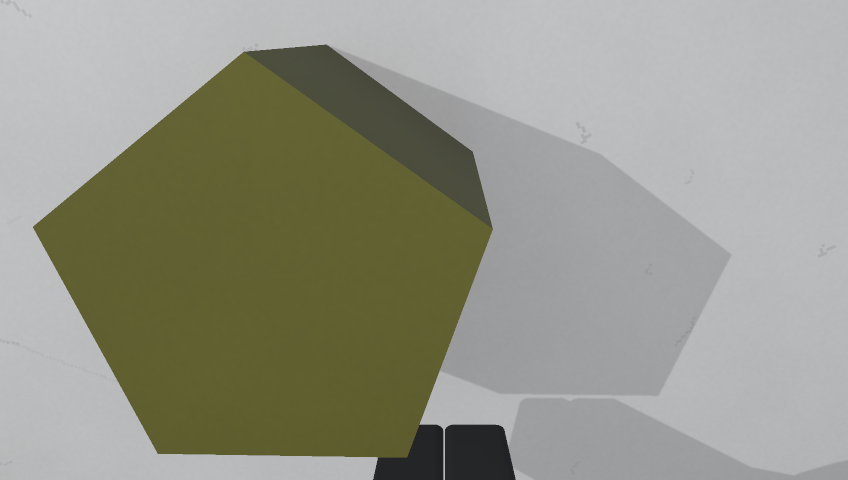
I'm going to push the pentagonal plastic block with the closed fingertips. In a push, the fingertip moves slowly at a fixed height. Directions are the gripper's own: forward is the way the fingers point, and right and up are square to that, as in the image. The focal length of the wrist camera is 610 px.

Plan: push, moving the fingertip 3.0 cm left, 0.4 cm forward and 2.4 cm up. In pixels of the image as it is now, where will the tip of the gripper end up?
(239, 323)

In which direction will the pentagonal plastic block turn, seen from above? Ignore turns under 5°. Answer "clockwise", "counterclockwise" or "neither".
clockwise
